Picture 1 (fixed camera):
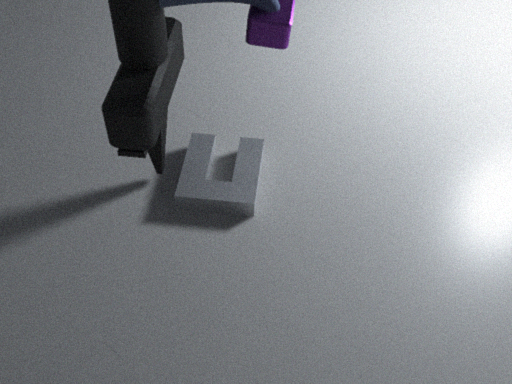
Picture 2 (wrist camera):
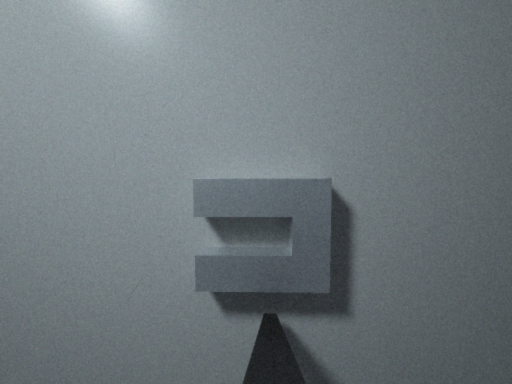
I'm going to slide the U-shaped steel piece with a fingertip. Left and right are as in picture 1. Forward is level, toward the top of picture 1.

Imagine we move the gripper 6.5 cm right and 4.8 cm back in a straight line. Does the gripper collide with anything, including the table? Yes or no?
Yes
